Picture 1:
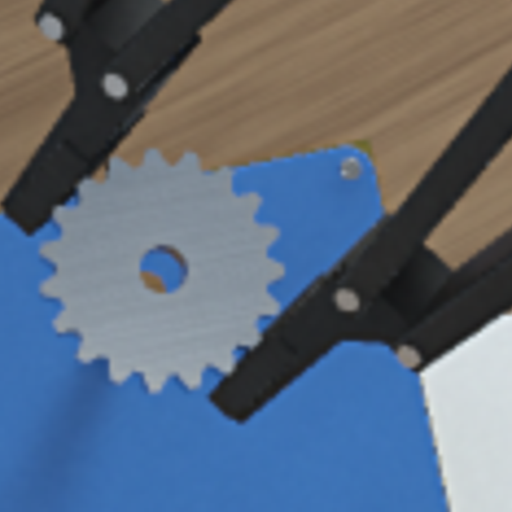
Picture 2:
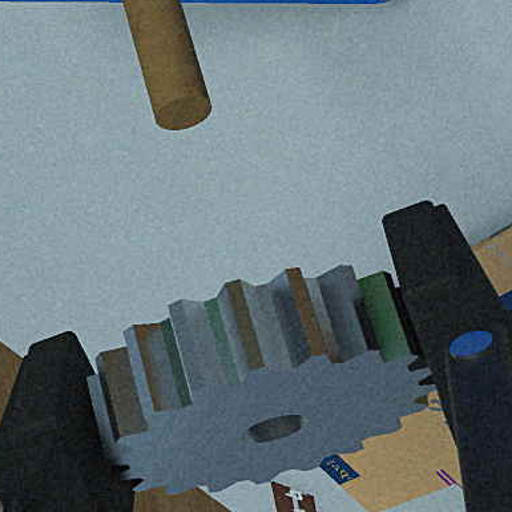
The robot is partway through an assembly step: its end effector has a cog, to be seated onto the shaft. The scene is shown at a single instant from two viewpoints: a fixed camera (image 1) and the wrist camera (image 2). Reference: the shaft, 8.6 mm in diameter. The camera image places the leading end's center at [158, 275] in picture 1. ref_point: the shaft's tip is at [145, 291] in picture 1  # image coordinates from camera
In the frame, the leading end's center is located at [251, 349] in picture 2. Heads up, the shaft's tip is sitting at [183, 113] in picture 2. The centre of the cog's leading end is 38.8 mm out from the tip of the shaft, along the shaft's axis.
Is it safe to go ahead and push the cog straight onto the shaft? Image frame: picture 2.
Yes. It's lined up and straight, so guide it straight on.
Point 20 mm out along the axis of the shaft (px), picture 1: [151, 283]
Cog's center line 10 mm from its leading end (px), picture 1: [162, 270]
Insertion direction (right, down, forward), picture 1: [-0.20, 0.01, 0.98]
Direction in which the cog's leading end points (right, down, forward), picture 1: [-0.21, 0.01, 0.98]
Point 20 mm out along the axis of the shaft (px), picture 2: [217, 230]
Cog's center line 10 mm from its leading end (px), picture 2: [271, 416]
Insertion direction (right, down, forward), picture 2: [-0.24, -0.88, 0.40]
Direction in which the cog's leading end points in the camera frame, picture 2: [-0.24, -0.88, 0.40]
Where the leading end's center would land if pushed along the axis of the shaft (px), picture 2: [183, 113]
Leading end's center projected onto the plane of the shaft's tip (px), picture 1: [145, 292]

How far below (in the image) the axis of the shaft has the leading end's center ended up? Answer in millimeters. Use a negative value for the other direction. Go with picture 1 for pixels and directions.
0.1
